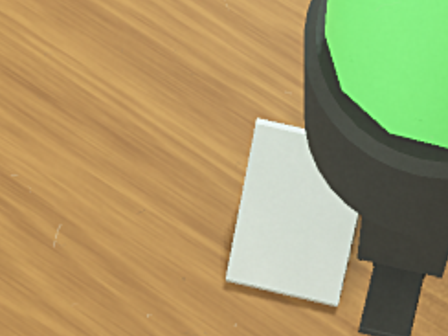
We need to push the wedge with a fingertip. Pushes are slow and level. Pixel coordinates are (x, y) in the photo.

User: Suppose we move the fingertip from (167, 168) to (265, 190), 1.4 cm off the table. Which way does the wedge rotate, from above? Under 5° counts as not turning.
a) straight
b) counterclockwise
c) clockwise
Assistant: a
